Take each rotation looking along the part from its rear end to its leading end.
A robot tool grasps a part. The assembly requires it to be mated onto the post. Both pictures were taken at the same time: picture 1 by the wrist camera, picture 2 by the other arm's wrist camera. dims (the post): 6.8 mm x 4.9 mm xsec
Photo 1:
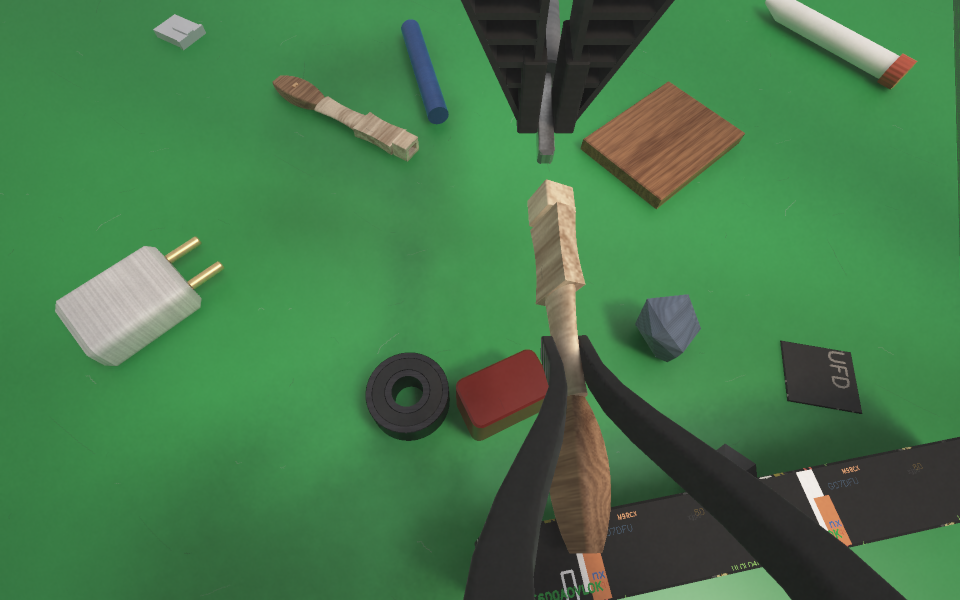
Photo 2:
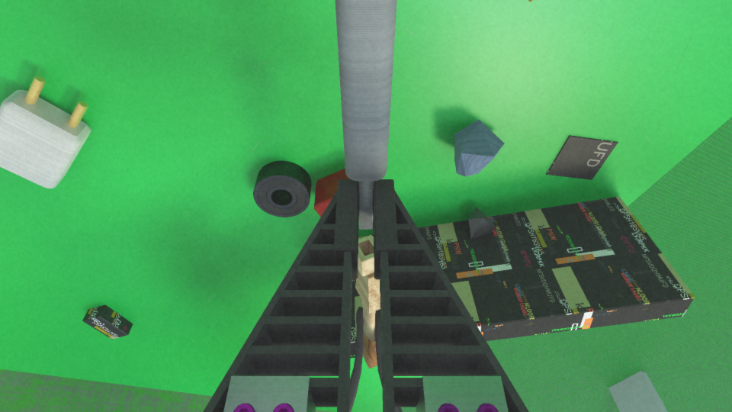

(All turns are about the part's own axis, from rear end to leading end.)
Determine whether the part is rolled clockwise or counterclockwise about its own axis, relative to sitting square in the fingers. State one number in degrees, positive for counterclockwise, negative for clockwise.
-25

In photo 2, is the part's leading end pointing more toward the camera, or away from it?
toward
